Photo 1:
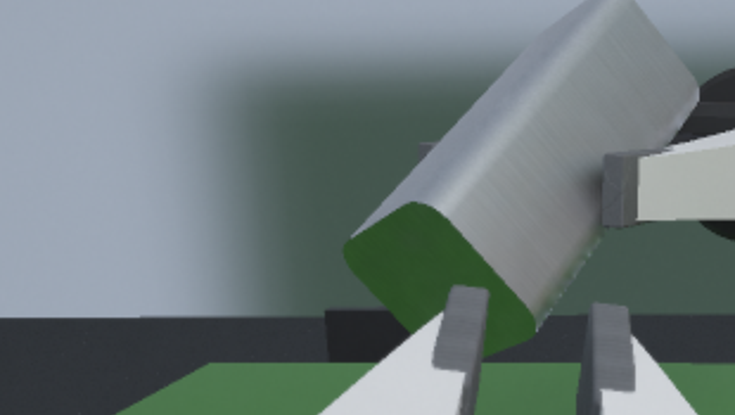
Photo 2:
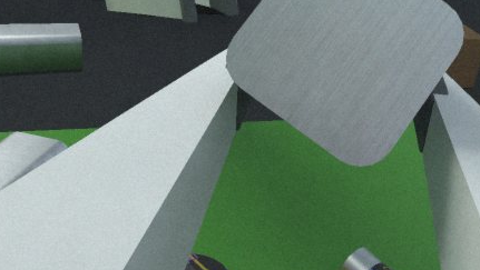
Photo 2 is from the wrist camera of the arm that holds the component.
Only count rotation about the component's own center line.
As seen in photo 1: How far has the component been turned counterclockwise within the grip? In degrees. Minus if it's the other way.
29

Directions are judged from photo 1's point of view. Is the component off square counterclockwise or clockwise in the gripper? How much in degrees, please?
counterclockwise, 29°
